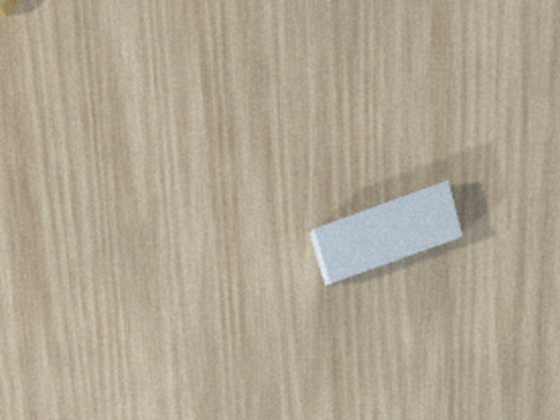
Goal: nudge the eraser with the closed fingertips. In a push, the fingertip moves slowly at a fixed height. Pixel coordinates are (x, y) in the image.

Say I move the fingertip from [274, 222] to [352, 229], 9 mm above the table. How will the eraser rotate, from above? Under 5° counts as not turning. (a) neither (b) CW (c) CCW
a

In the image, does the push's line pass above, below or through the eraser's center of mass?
Through it
